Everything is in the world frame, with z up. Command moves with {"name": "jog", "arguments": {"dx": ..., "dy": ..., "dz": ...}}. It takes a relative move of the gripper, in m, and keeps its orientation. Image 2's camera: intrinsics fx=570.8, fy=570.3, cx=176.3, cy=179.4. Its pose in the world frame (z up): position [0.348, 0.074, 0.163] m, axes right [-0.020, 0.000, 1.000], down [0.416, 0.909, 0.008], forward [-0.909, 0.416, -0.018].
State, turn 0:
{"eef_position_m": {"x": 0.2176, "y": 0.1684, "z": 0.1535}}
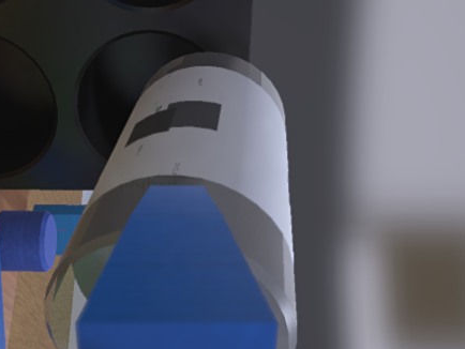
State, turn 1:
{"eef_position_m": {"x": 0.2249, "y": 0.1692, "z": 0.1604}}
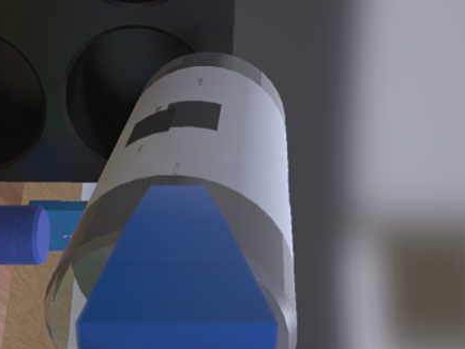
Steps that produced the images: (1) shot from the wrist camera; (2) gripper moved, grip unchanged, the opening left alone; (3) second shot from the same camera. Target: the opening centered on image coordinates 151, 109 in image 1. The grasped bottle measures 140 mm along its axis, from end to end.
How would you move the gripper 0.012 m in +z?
{"name": "jog", "arguments": {"dx": 0.0000, "dy": 0.0000, "dz": 0.0120}}
